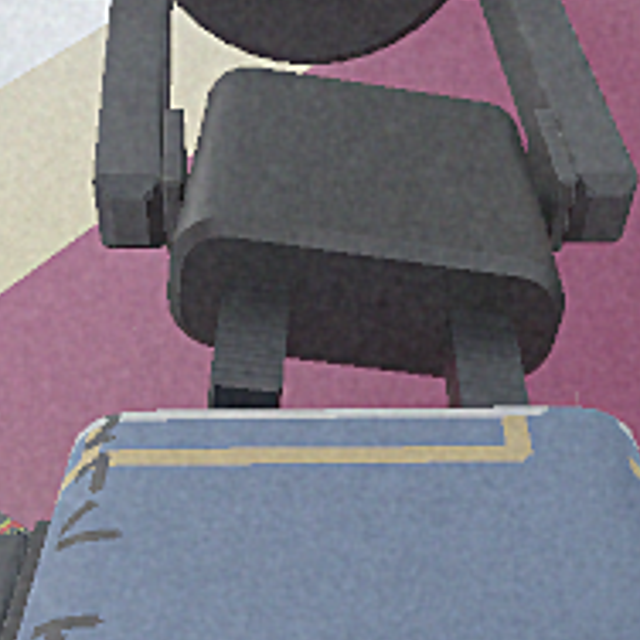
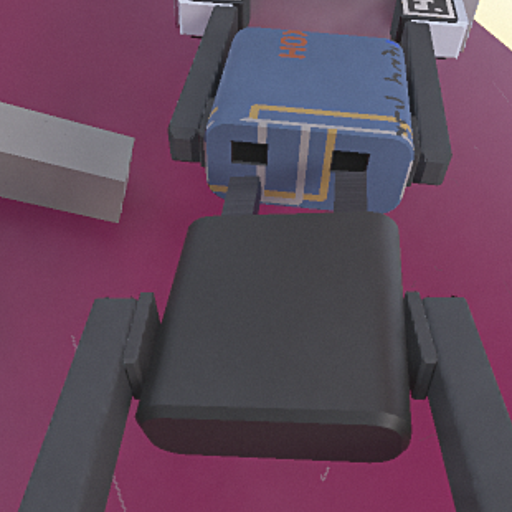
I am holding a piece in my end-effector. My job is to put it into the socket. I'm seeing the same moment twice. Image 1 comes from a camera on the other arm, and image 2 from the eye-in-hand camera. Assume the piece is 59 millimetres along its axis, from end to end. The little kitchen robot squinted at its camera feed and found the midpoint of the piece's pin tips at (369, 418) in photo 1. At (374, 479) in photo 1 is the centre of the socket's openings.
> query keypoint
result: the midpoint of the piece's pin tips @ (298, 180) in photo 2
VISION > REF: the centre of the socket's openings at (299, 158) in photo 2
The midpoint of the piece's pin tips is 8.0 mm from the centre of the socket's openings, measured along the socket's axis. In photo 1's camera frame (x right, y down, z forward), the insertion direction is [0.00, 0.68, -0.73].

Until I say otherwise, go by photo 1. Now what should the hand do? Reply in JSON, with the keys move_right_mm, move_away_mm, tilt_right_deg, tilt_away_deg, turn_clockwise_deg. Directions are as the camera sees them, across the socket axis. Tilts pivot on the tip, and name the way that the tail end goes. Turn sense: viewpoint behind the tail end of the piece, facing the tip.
{"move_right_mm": 0.2, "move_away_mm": 0.3, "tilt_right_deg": 0, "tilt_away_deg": 0, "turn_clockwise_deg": 9}

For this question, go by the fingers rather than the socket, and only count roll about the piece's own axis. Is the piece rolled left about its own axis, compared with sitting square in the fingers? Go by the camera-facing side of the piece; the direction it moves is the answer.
No

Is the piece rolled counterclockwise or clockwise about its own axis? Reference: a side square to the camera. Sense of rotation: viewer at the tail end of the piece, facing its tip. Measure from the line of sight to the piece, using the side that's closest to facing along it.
Counterclockwise
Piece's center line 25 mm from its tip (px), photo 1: (365, 273)
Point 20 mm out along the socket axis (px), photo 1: (370, 344)
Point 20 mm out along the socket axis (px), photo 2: (292, 220)
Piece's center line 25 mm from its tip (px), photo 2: (288, 268)
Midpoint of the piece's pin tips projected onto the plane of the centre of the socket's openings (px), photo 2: (300, 157)
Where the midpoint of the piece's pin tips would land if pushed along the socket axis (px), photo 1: (371, 476)
